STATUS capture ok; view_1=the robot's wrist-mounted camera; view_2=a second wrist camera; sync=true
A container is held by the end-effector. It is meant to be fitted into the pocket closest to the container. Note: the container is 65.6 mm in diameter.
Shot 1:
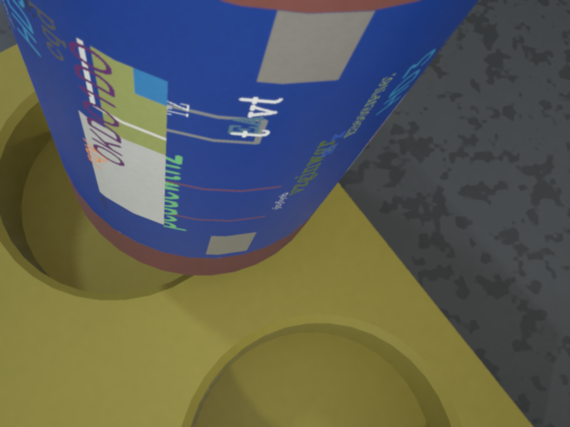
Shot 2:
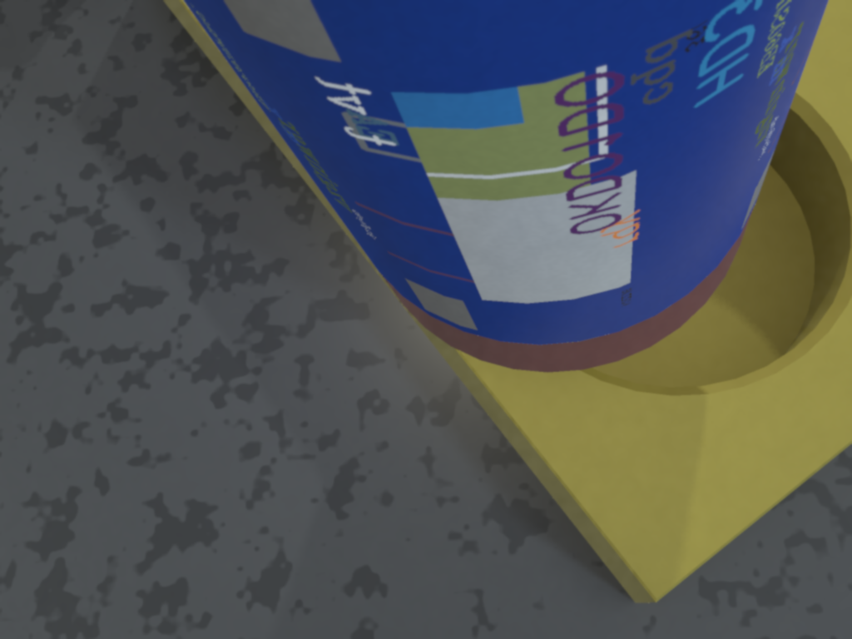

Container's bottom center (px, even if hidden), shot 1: (200, 154)
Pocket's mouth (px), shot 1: (121, 171)
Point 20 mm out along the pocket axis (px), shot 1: (106, 139)
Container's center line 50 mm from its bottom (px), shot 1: (219, 40)
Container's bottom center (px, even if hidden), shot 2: (552, 195)
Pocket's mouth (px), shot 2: (667, 209)
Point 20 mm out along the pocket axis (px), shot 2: (689, 157)
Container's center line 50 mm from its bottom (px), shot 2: (525, 20)
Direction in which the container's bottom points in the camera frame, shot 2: [0.20, 0.30, 0.93]
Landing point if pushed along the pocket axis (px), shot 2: (548, 219)
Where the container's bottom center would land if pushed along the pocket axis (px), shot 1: (202, 169)
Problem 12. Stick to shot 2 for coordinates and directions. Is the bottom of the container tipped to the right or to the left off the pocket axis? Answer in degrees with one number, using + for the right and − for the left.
6.5
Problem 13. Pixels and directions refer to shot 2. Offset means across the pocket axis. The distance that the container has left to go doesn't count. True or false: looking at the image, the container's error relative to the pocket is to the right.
False
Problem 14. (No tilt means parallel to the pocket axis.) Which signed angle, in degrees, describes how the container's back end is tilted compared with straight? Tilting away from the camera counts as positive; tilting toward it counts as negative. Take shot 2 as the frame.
-2.5°
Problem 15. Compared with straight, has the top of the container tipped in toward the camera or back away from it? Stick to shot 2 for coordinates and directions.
It has tipped 2.5 degrees in toward the camera.
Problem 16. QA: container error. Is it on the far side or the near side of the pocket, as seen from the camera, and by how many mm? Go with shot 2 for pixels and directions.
Near side, 8 mm
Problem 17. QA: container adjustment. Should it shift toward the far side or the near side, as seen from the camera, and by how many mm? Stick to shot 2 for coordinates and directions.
Far side, 8 mm
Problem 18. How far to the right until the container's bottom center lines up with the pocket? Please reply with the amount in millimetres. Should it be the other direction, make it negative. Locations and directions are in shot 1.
-21
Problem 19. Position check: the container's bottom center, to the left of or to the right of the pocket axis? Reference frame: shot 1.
Right
